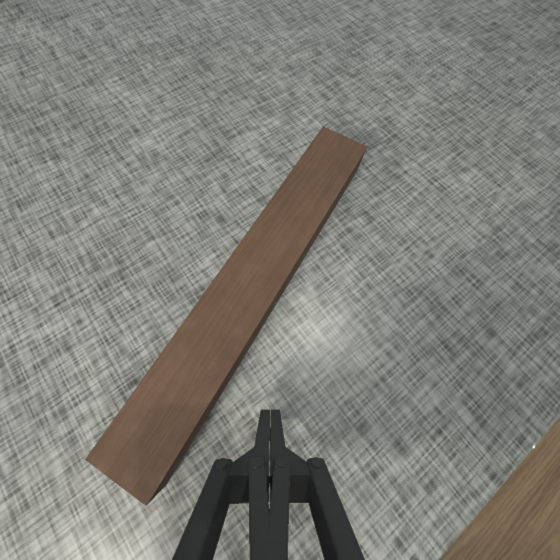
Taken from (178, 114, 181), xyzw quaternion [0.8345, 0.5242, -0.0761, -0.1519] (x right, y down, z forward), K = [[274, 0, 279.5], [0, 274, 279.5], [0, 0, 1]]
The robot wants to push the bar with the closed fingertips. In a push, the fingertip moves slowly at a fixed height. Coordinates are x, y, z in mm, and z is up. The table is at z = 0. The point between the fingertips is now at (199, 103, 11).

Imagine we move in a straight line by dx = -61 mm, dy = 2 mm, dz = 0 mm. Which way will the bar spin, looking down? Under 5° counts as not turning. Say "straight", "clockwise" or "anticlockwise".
clockwise
